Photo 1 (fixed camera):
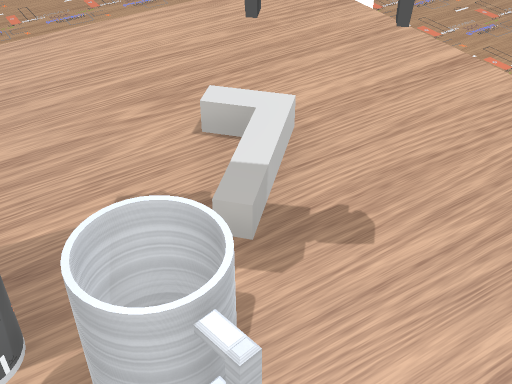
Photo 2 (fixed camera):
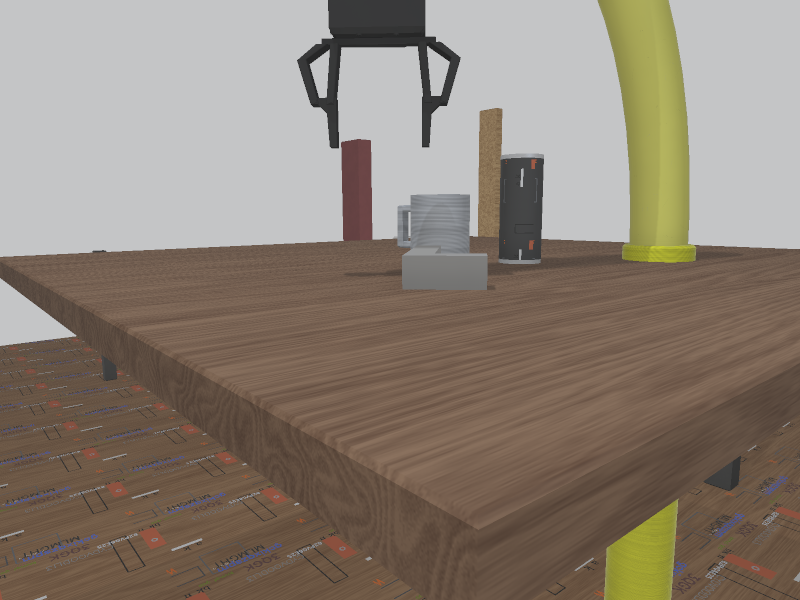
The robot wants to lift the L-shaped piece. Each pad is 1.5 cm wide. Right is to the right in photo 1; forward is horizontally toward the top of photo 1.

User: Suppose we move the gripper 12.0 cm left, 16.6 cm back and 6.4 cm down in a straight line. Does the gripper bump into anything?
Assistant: Yes
